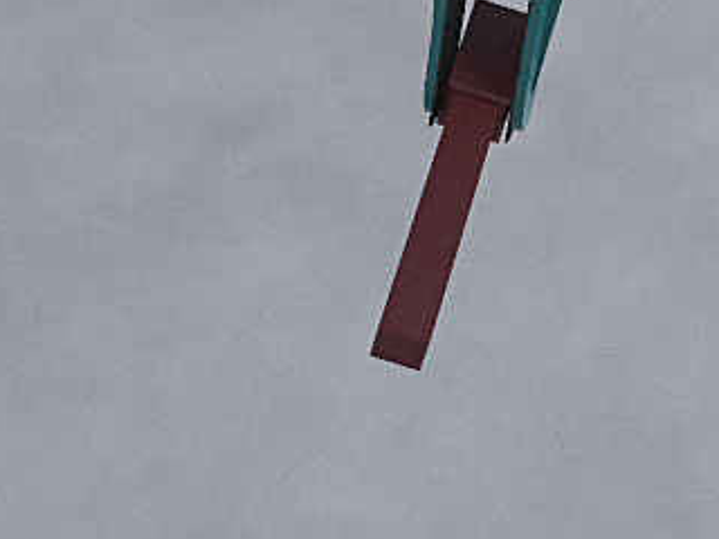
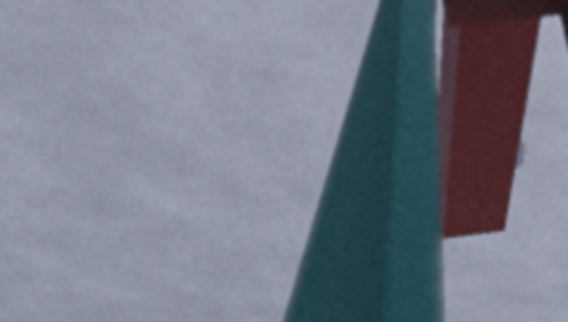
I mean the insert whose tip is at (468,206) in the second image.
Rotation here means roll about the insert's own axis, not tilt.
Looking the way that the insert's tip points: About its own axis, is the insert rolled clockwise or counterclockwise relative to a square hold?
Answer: counterclockwise

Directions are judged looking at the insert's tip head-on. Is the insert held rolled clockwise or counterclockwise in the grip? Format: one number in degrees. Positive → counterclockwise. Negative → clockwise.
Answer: -9

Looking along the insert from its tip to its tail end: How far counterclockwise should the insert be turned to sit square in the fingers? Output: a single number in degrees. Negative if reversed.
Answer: +9

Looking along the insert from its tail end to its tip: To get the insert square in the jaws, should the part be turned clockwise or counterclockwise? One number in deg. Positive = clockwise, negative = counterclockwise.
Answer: +9
